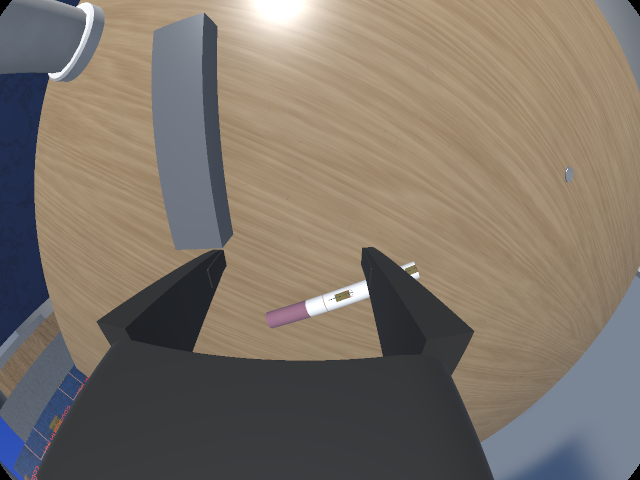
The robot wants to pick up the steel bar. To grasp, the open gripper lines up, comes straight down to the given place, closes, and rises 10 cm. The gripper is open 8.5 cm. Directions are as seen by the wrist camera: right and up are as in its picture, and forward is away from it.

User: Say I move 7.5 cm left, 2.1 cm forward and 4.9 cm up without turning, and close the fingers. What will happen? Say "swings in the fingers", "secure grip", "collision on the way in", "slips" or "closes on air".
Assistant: swings in the fingers
